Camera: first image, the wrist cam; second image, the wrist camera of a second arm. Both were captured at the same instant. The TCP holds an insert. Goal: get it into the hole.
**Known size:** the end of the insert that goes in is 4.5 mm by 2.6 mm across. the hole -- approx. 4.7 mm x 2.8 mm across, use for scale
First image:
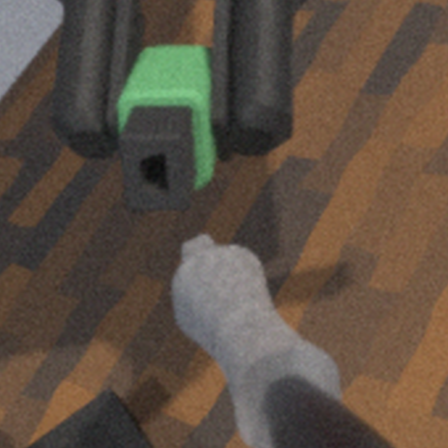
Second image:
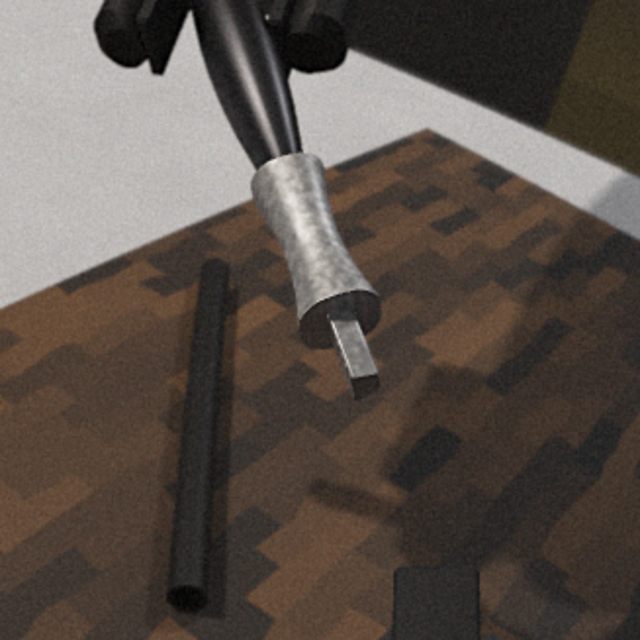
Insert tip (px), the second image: (366, 386)
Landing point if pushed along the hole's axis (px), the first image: (214, 173)
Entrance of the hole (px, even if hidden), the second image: (436, 581)
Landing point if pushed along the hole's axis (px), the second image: (359, 580)
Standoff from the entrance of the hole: 18 mm
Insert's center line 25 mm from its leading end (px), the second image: (288, 184)
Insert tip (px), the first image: (196, 257)
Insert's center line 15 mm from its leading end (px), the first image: (246, 337)
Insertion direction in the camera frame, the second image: [0.00, 0.83, -0.56]
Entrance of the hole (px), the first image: (153, 174)
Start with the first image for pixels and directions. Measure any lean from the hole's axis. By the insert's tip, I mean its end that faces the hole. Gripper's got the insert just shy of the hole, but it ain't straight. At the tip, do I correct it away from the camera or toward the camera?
Toward
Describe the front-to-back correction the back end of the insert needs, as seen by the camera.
Leaning away from the camera
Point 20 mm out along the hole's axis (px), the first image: (123, 269)
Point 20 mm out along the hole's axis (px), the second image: (436, 368)
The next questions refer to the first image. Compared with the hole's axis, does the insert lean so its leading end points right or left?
Left
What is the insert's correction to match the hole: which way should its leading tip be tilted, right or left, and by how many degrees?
Right, 20 degrees
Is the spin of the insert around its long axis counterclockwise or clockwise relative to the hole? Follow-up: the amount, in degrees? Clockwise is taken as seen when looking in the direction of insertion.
0°
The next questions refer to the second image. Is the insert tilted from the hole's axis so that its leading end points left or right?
Right
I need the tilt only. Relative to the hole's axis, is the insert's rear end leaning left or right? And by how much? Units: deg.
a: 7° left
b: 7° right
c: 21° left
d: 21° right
c
